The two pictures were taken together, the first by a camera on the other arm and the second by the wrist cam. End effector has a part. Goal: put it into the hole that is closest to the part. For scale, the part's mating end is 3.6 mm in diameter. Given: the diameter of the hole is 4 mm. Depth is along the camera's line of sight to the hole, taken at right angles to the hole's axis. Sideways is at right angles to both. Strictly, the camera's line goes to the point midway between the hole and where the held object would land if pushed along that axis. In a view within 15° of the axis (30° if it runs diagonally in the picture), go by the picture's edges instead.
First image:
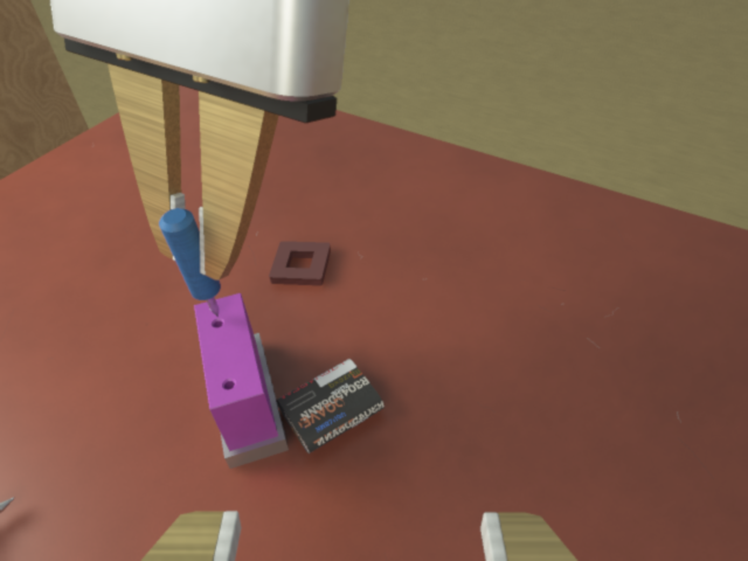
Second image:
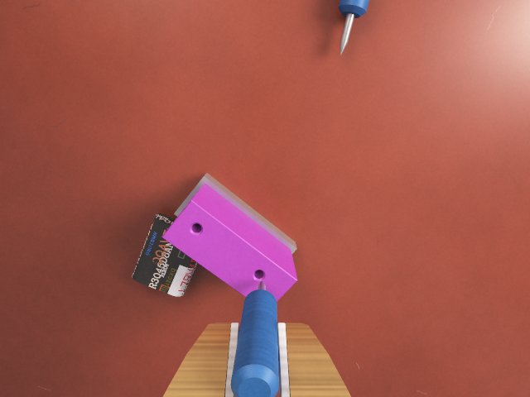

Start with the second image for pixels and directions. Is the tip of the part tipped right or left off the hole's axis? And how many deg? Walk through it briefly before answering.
Tip at [262, 281]
50 mm back along its center line: [256, 367]
If it were straight, that would be at [262, 377]
The difference has a component of 6.7 px left
At about 3.72 px/mm, that's 6.7 / 3.72 = 1.8 mm
Its back end leans asin(1.8 / 50) = 2° that way, so its tip points right
Final answer: right, 2 deg
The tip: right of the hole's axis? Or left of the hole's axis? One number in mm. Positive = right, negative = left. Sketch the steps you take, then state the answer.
Tip at [262, 281], hole at [259, 275]
Gap along the axis ≈ 1.3 mm
Pushed straight in, it lands at [262, 279]
Its miss has a component of 3.0 px right
Scale that way ≈ 2.36 px/mm
Offset = 3.0 / 2.36 = 1.3 mm
Final answer: 1.3
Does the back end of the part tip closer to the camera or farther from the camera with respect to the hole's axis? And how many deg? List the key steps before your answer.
Tip at [262, 281]
50 mm back along its center line: [256, 367]
If it were straight, that would be at [262, 377]
The difference has a component of 9.4 px closer to the camera
At about 3.04 px/mm, that's 9.4 / 3.04 = 3.1 mm
Its back end leans asin(3.1 / 50) = 4° that way, so its tip points farther from the camera
Final answer: closer, 4 deg
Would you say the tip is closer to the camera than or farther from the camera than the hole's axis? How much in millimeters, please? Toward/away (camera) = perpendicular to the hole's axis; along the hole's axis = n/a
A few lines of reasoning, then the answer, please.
The second image: tip at [262, 281], hole at [259, 275]
The first image: tip at [218, 316], hole at [217, 323]
Let g be the gap along the axis, d the offset away from the second image's camera, and s the offset to the right in the second image
s ≈ 1.3 mm
In the second image it looks 2.4 mm out along the axis: 0.49 g + 0.87 d - 0.01 s = 2.4
In the first image it looks 2.4 mm out along the axis: 0.7 g + 0.38 d + 0.61 s = 2.4
Solving: g = 1.1 mm, d = 2.1 mm
Final answer: farther, 2.1 mm
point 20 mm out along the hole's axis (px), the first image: [205, 290]
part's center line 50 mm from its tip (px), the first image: [181, 232]
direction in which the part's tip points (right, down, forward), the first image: [0.06, 0.65, 0.76]
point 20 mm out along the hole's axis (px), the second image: [258, 302]
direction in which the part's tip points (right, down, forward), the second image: [0.02, -0.21, 0.98]
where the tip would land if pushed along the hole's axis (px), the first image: [218, 318]
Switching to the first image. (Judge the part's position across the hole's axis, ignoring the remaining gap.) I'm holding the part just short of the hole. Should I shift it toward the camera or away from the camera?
I should shift it toward the camera.
